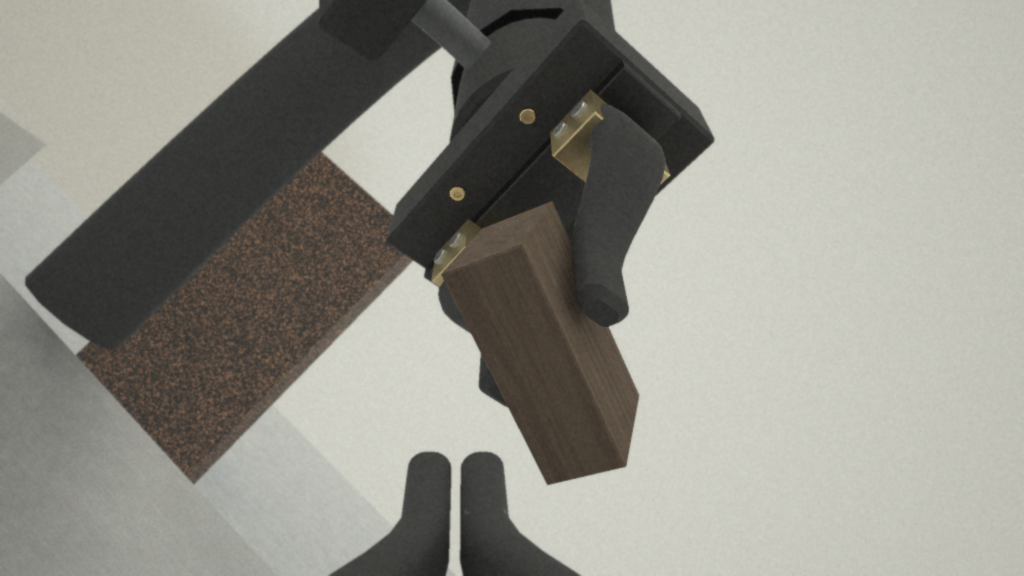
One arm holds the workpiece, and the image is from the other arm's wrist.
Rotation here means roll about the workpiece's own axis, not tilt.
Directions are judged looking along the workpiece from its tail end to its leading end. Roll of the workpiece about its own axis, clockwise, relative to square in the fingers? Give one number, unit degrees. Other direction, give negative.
-23
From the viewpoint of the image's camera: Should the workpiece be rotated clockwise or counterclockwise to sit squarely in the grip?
Counterclockwise
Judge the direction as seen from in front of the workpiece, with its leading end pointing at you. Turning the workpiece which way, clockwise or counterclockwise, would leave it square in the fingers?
Counterclockwise
